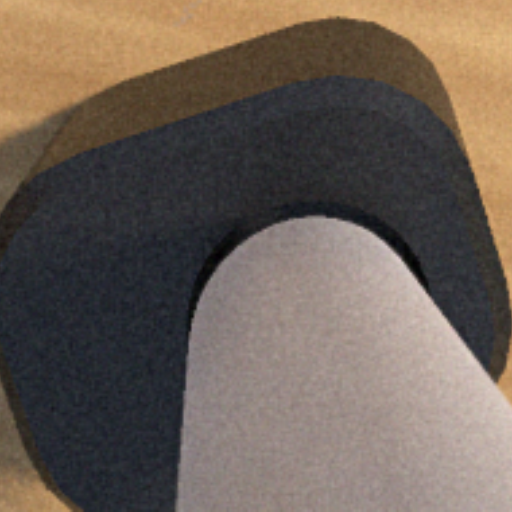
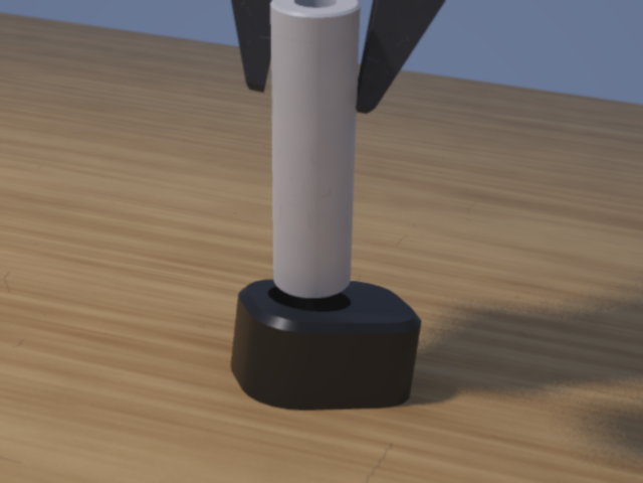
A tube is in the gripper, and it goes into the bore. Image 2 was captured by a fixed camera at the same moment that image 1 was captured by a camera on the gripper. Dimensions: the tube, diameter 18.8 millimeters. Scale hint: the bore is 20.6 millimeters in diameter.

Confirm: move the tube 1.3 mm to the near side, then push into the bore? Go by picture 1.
No. That move goes the wrong way. Swing the tube's tail end 5.5° left and 14.6° to the far side, pivoting on its tip. Shift the tube 1.3 mm to the far side. Then push it straight in.
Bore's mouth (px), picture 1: [310, 319]
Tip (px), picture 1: [309, 341]
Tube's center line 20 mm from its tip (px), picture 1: [336, 434]
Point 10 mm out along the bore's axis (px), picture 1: [307, 390]
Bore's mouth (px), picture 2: [309, 297]
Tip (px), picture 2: [312, 277]
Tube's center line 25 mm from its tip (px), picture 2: [313, 184]
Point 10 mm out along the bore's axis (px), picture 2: [314, 258]
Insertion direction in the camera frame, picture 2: [-0.12, 0.96, 0.26]
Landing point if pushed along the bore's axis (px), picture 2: [309, 298]
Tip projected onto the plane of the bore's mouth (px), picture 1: [311, 305]
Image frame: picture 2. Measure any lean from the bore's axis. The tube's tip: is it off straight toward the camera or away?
Away, by 14.6°.
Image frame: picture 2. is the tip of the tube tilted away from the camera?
yes
